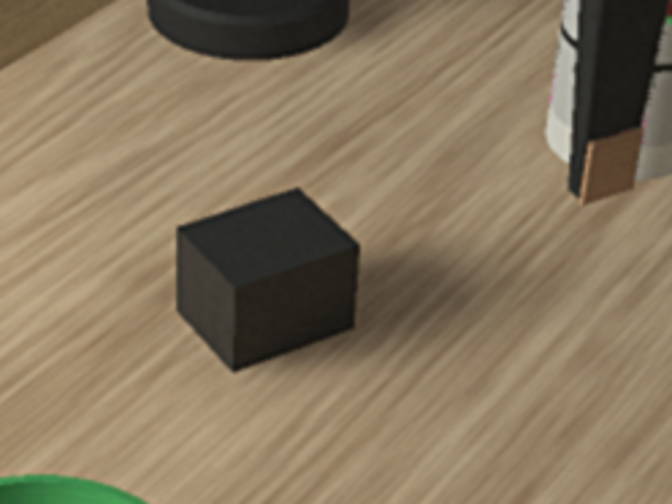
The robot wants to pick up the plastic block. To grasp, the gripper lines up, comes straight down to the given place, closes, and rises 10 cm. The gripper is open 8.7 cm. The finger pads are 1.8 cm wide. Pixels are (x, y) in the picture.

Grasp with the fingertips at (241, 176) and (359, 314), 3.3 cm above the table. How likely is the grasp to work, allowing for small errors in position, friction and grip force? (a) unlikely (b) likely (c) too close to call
b
